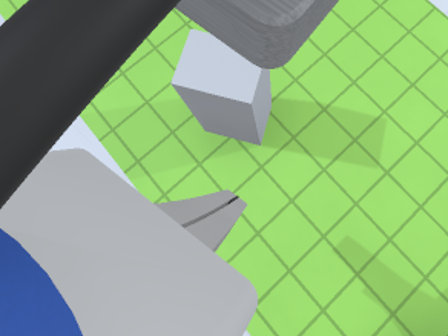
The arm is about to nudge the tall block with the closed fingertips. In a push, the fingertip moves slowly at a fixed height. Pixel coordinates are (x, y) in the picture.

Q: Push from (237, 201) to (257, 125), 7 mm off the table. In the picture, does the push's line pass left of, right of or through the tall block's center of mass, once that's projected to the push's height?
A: Right of it

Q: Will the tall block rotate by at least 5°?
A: Yes.
